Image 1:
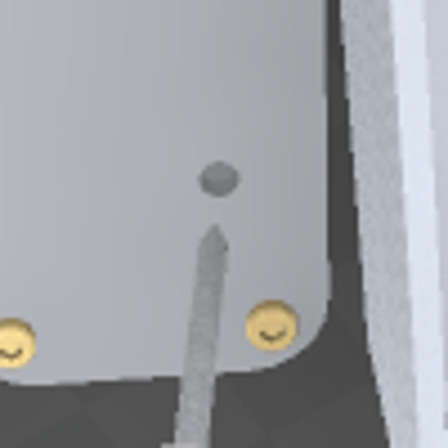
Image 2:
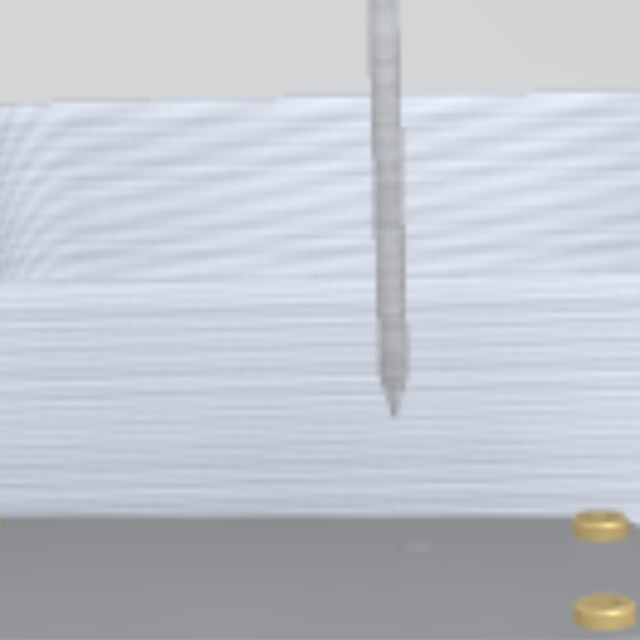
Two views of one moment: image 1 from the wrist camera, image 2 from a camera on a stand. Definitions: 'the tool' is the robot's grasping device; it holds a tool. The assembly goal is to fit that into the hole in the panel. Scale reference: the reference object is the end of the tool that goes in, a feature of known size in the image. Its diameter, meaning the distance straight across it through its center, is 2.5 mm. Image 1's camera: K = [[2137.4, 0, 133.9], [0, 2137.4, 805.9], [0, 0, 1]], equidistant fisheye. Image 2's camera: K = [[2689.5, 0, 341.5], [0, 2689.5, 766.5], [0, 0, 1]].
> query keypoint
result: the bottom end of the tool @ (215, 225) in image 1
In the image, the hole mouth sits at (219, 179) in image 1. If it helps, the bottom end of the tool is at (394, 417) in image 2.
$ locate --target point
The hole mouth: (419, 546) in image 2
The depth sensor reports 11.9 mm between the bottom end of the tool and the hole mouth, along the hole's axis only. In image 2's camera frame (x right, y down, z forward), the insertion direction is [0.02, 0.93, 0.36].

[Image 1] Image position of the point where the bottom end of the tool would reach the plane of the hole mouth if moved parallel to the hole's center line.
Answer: (207, 161)
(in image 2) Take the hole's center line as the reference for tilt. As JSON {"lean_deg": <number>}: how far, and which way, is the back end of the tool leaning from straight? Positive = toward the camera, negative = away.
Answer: {"lean_deg": 7}
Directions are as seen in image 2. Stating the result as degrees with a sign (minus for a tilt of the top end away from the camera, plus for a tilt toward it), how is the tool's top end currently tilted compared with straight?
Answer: +7°
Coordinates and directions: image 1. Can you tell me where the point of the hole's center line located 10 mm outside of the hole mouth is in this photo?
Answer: (226, 233)
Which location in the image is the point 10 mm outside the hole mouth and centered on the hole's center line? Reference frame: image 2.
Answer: (417, 436)
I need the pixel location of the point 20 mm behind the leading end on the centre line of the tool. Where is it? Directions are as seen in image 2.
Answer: (388, 188)
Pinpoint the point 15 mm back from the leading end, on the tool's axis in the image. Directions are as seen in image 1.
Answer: (205, 316)
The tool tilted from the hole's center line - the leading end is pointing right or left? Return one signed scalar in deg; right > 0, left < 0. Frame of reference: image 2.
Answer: 1
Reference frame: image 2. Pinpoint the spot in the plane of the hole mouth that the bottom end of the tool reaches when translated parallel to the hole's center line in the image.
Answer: (396, 550)
